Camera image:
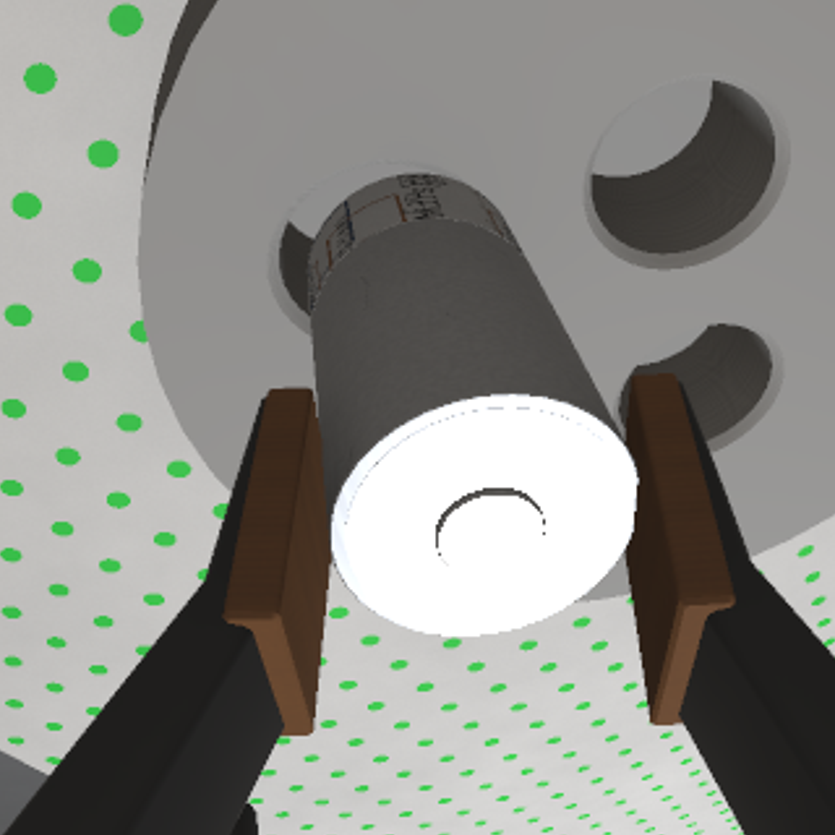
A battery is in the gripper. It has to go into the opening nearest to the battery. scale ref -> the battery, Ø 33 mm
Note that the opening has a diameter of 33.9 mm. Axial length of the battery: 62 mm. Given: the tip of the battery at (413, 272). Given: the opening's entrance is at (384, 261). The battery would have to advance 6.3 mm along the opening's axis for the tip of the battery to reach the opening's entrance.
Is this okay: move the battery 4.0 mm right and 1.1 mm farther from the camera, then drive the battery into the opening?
Not yet. That move goes the wrong way. Swing the battery's rear end 10 degrees farther from the camera, pivoting on its leading end. Shift the battery 4.0 mm left and 1.1 mm farther from the camera. Then slide it straight in.
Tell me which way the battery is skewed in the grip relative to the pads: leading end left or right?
left
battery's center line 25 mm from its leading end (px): (437, 352)
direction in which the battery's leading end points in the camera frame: [-0.11, -0.53, 0.84]
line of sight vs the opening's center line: 36 degrees
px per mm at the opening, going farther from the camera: 5.0
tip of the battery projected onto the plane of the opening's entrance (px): (406, 249)
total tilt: 10 degrees
